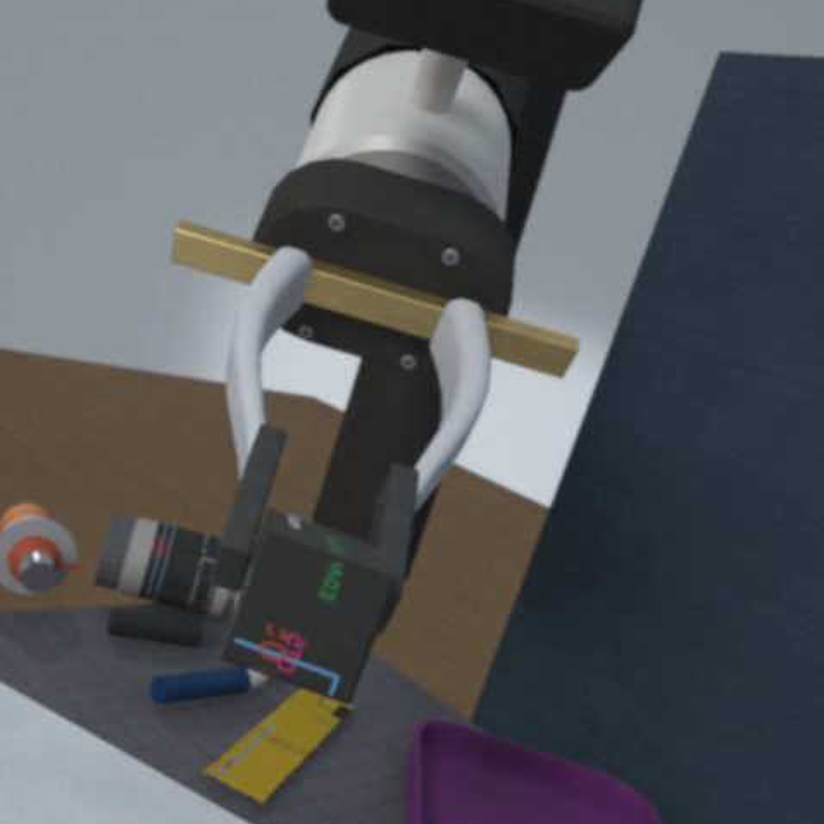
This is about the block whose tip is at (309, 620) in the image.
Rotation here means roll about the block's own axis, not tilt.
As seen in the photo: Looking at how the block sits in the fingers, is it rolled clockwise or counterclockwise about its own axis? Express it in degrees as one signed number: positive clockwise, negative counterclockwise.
+4
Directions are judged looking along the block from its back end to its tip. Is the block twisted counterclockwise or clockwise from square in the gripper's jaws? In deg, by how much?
4° counterclockwise
